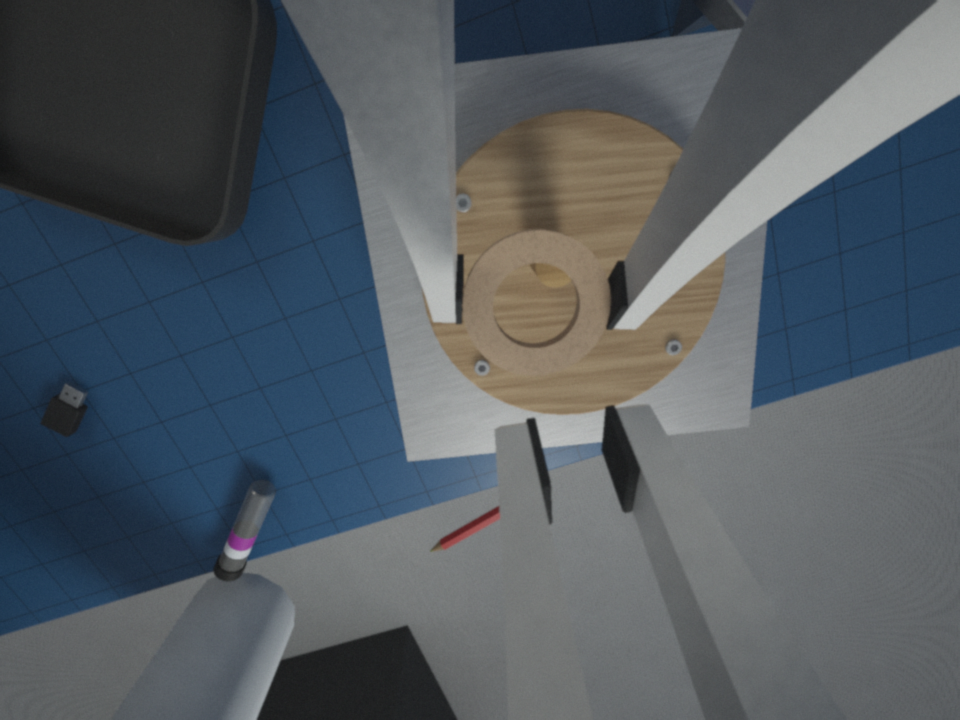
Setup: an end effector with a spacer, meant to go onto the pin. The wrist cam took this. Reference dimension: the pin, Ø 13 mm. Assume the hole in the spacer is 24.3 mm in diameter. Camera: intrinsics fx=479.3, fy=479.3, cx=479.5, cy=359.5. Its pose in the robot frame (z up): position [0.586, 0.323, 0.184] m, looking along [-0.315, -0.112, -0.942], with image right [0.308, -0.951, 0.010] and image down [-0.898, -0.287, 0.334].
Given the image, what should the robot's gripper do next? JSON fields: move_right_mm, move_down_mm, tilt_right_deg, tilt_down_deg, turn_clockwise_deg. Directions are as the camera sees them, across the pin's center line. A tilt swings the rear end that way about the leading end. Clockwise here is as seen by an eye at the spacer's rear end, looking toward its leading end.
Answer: {"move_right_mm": 8.5, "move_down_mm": -7.7, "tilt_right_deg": 0, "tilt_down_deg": 0, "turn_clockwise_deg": 0}
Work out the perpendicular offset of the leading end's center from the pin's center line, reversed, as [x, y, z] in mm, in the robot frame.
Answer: [10.0, -5.7, 0.0]
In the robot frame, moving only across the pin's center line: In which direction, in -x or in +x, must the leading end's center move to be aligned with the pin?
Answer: +x
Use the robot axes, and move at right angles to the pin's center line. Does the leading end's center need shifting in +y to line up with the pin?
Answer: No
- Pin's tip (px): (556, 267)
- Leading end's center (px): (534, 302)
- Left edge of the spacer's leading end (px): (463, 303)
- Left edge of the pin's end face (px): (535, 267)
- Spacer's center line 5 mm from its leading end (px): (536, 306)
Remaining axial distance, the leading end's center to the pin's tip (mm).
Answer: Hard to tell when looking along the axis: roughly 13 to 30 mm. A side view would help.
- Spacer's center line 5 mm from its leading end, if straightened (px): (536, 306)
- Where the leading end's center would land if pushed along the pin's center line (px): (528, 291)
